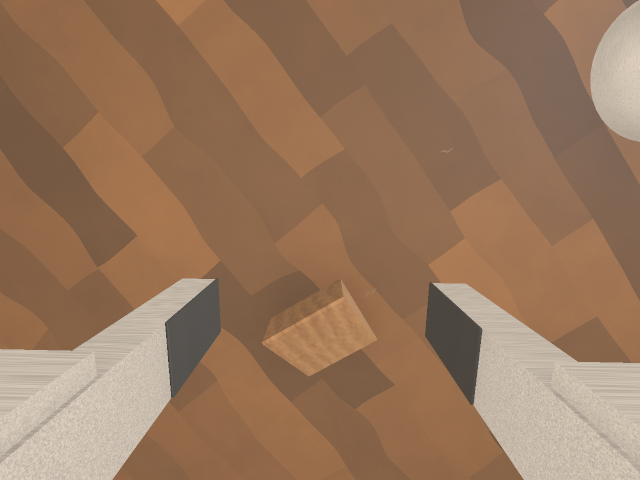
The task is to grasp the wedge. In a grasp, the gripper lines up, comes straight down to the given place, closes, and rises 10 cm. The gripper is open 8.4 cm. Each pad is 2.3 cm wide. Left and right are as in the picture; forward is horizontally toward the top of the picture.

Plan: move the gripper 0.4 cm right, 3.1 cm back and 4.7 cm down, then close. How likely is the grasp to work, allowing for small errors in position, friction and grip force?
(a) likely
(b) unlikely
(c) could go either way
c
